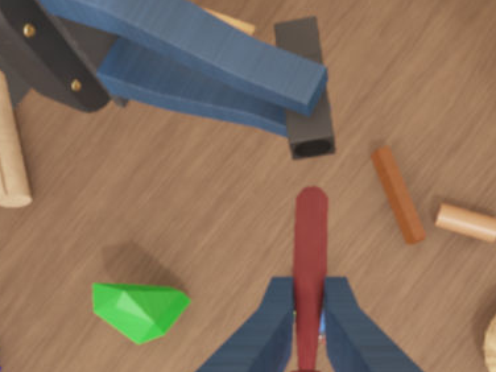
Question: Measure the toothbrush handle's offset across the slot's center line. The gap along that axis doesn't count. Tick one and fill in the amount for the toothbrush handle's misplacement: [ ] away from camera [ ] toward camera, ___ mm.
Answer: Away from camera, 2.5 mm
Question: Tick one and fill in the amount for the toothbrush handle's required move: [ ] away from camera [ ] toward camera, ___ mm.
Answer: Toward camera, 2.5 mm
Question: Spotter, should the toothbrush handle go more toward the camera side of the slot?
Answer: Yes
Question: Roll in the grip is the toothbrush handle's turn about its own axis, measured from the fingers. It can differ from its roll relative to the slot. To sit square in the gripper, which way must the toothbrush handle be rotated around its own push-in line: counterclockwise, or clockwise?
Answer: It must be rotated clockwise, by 9 degrees.
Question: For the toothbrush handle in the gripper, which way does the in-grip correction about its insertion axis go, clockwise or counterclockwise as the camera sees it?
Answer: clockwise
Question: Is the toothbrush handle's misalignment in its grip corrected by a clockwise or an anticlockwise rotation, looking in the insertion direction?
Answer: Clockwise
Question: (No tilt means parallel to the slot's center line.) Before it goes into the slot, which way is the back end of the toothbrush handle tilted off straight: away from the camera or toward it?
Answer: The back end is tilted 7° toward the camera.
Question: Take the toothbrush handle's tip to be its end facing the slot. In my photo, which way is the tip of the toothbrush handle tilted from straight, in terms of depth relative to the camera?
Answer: Away from the camera
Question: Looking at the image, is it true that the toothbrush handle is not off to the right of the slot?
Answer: Yes
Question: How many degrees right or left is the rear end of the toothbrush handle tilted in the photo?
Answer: 8° left.
